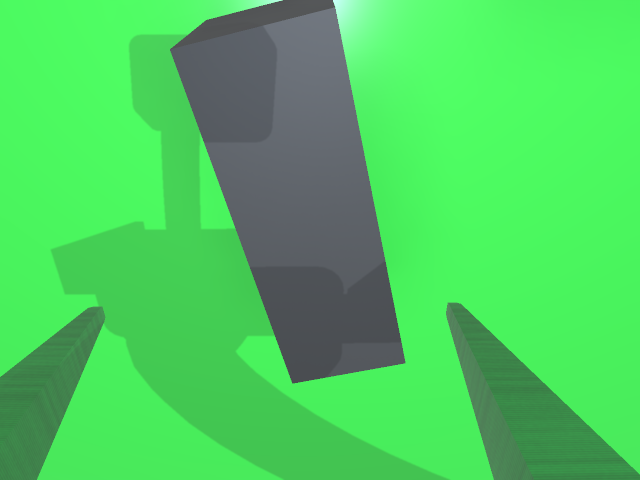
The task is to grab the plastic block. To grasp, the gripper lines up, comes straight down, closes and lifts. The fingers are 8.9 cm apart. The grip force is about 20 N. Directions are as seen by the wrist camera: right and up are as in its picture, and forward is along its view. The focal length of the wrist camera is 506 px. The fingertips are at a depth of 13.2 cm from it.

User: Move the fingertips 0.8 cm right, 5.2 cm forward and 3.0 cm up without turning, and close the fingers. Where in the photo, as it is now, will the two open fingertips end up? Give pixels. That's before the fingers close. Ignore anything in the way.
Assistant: (186, 208) and (432, 207)

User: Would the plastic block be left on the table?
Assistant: No.
